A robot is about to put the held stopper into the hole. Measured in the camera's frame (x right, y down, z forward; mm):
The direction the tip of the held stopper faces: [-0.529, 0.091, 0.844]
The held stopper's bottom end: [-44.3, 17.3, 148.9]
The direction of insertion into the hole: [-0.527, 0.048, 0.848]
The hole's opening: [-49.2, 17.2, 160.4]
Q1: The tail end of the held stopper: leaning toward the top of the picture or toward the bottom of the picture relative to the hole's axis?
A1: Up
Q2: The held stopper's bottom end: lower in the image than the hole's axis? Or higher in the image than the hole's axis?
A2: Lower
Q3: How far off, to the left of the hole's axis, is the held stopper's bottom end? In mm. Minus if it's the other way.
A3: 2
